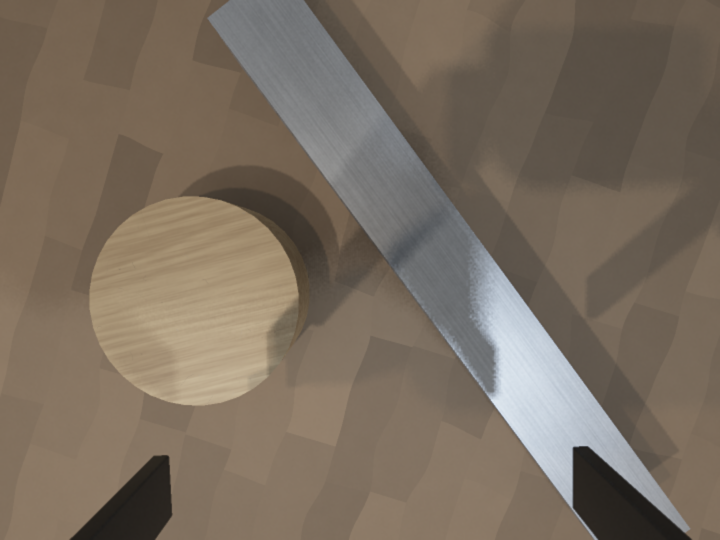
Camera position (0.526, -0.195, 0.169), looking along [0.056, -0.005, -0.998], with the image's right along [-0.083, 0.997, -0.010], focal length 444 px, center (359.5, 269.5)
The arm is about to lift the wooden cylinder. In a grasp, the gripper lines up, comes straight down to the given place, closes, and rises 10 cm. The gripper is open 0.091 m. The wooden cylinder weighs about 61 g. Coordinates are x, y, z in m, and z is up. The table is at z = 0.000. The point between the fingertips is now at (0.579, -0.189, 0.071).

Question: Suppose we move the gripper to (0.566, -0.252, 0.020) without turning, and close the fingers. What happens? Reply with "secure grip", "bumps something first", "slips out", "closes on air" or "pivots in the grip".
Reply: secure grip

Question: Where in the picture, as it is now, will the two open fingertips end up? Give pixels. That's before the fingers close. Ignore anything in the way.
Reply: (55, 350) and (320, 344)
